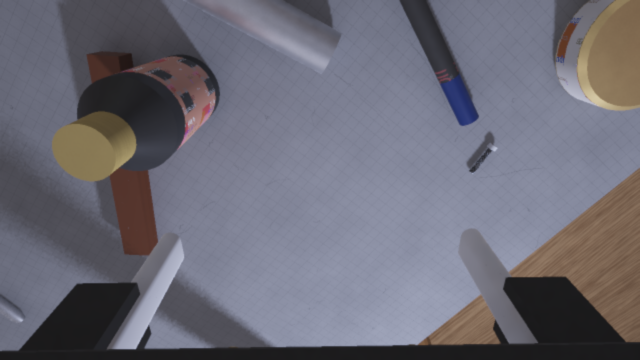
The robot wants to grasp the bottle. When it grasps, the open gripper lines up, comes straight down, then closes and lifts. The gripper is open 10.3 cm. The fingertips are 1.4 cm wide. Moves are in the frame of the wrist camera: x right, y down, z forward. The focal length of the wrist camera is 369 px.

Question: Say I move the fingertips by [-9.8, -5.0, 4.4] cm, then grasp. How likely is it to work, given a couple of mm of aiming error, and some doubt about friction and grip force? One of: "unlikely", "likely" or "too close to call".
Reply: too close to call

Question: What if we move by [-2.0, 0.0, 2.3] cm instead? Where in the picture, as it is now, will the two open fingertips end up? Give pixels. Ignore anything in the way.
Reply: [156, 236] and [391, 232]

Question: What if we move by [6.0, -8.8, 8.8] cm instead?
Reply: [333, 76] and [501, 74]

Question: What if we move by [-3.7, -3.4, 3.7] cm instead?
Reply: [133, 159] and [350, 156]

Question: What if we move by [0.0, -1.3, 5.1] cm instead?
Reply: [220, 201] and [420, 199]

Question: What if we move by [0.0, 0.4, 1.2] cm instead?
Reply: [194, 251] and [447, 247]

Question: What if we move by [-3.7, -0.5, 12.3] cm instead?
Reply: [195, 207] and [341, 205]

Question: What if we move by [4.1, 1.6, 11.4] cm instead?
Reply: [304, 239] and [455, 236]
